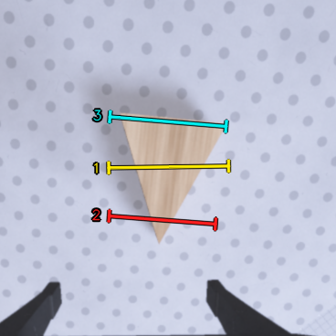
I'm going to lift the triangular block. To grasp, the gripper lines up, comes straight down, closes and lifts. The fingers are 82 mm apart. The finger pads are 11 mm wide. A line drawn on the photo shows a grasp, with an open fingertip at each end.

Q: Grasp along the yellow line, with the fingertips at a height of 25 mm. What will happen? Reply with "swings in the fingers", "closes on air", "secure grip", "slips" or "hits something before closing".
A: secure grip
